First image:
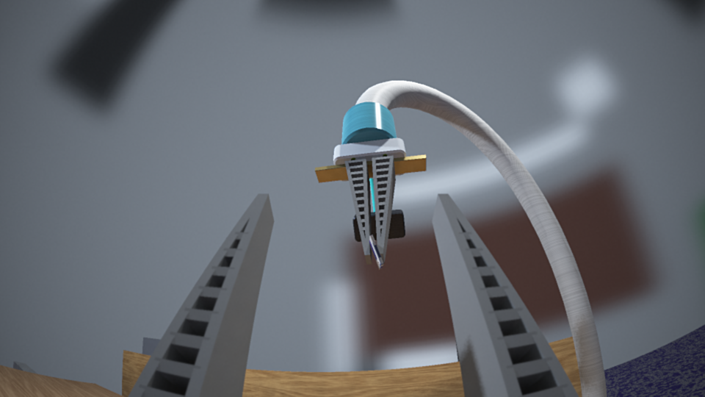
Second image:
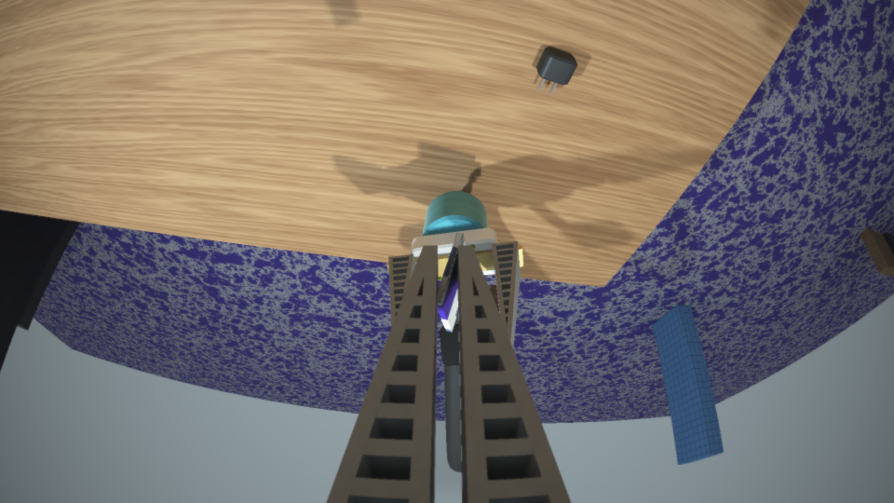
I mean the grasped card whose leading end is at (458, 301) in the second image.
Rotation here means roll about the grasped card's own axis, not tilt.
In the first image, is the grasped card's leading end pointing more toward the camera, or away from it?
Toward
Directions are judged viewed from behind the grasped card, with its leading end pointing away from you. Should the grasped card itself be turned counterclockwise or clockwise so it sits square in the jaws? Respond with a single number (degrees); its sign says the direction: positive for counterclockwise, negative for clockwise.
17
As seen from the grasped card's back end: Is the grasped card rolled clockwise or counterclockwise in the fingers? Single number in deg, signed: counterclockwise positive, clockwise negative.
-17
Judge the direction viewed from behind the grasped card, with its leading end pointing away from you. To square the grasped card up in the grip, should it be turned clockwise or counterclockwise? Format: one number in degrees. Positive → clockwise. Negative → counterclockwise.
-17
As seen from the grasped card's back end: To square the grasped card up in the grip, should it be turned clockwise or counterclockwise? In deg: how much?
17 degrees counterclockwise
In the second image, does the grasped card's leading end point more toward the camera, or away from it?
Away
